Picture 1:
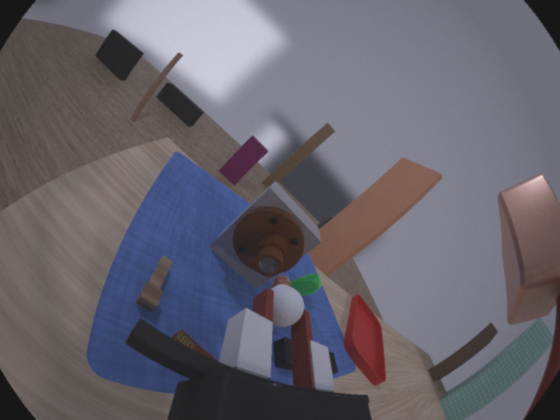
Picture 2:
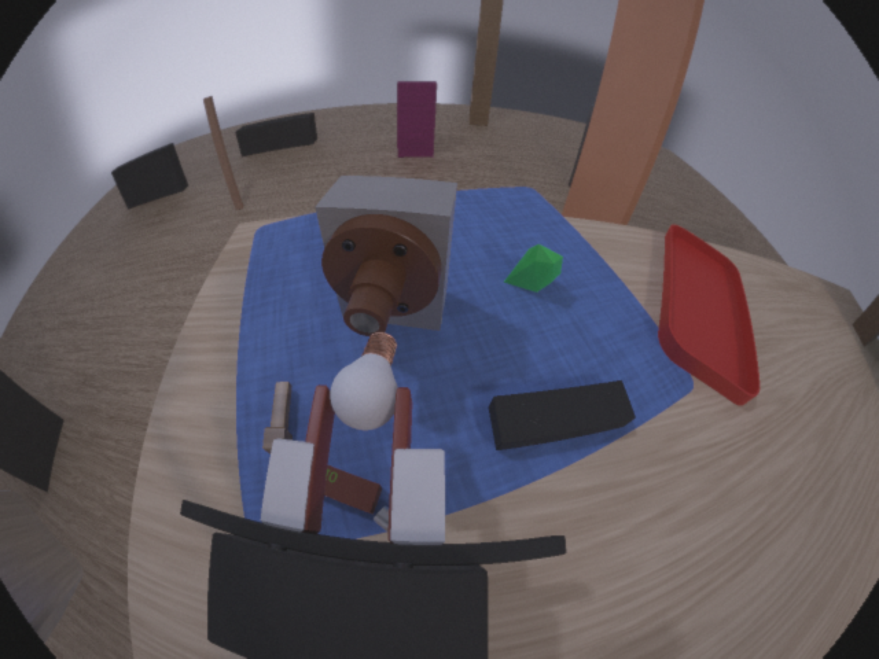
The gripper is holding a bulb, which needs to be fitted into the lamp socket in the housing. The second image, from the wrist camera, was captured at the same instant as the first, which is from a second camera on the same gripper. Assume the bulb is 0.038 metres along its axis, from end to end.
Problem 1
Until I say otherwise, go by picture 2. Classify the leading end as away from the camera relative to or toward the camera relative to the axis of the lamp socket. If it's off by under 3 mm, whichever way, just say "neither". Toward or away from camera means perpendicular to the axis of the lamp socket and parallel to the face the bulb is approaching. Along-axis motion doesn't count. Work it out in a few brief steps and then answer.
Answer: Picture 2: leading end at [383, 342], lamp socket at [364, 323]
Picture 1: leading end at [281, 282], lamp socket at [268, 265]
Let g be the gap along the axis, d the offset away from picture 2's camera, and s the offset to the right in picture 2
s ≈ 9.8 mm
In picture 2 it looks 4.7 mm out along the axis: 0.82 g + 0.57 d - 0.02 s = 4.7
In picture 1 it looks 11.5 mm across the axis (right is positive): -0.76 d + 0.65 s = 11.5
Solving: g = 10.7 mm, d = -6.7 mm
=> Toward

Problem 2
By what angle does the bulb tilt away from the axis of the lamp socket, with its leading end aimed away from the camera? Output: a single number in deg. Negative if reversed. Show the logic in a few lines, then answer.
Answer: If it were straight, the bulb would be seen about 57° from end-on
It's seen about 49° from end-on
Its rear end leans 57 - 49 = 8° toward the camera, so its leading end points away from the camera
=> 8

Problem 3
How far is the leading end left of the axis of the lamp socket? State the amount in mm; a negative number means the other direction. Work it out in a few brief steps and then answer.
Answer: Leading end at [383, 342], lamp socket at [364, 323]
Gap along the axis ≈ 10.7 mm
Pushed straight in, it lands at [389, 321]
Its miss has a component of 22.8 px right
Scale that way ≈ 2.33 px/mm
Offset = 22.8 / 2.33 = 9.8 mm
=> -9.8
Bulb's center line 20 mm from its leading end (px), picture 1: [282, 299]
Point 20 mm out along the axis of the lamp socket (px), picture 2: [351, 361]
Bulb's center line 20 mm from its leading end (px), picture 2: [369, 381]
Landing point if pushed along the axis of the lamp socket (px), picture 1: [282, 273]

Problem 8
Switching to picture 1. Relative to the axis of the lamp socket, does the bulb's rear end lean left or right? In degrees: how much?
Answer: 5° right

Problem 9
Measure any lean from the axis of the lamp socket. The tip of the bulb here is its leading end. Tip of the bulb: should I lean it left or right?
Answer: Right.
